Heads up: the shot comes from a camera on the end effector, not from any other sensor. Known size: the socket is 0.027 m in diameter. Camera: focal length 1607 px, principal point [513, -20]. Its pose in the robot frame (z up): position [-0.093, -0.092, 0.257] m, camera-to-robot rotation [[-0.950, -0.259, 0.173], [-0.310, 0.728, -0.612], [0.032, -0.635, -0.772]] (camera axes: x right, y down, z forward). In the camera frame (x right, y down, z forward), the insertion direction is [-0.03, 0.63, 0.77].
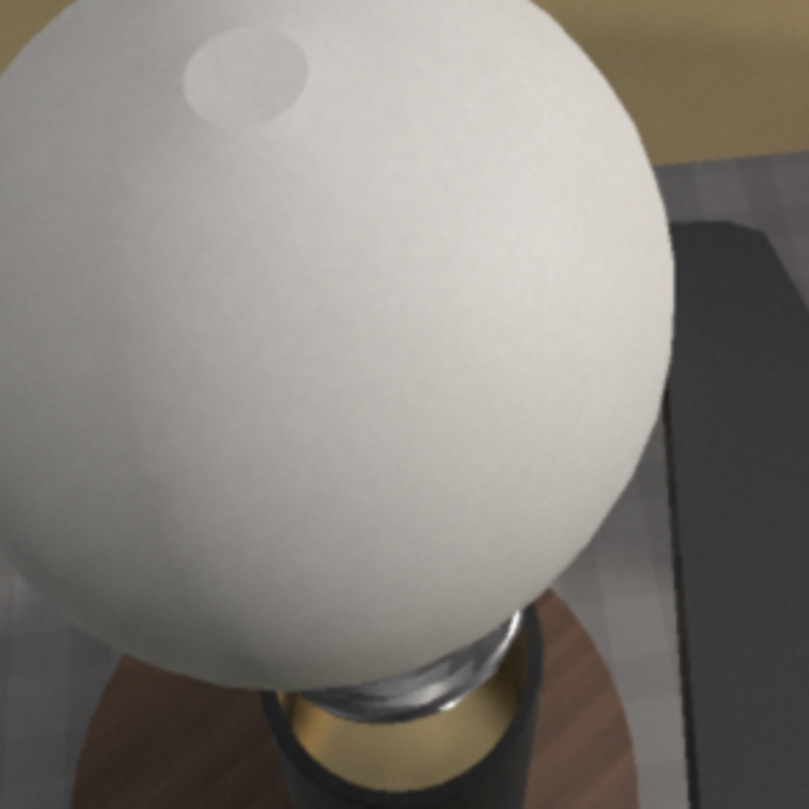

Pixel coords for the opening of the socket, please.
[401, 653]
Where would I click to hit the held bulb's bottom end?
[390, 584]
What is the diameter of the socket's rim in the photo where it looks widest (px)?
264 px
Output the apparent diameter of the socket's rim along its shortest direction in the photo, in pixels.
250 px
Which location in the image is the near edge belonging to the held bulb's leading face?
[400, 717]
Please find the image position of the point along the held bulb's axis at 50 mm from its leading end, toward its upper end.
[318, 332]
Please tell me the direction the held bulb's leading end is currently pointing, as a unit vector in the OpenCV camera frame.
[0.04, 0.64, 0.77]
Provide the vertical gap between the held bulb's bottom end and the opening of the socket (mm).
27 mm
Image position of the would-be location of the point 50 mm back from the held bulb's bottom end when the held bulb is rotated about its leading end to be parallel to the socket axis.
[371, 334]
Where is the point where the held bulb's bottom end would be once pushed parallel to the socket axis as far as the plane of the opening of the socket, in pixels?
[397, 672]
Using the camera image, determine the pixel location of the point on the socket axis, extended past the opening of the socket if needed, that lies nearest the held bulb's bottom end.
[395, 563]
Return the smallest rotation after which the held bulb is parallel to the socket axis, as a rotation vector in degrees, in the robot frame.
[1, -4, 0]
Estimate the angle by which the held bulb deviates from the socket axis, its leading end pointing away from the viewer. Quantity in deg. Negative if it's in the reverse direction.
-1
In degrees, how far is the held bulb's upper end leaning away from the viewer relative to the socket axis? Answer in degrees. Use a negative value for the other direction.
1
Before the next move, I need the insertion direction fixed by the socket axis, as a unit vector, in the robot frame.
[0.00, 0.00, -1.00]
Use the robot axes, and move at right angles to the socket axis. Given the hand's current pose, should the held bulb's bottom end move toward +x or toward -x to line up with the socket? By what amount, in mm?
0 mm
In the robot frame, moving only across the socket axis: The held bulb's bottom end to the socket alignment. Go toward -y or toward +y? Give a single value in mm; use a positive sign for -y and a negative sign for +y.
2
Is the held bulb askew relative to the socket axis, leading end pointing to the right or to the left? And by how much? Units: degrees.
right, 4°
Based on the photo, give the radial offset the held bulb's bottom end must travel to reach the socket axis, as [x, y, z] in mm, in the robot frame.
[0.2, -2.0, 0.0]
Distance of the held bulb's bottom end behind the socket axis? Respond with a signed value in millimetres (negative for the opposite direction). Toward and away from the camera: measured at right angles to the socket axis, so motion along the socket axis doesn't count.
-2
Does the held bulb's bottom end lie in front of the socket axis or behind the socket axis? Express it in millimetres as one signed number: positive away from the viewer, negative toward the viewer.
-2
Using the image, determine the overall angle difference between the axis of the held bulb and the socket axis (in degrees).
4°
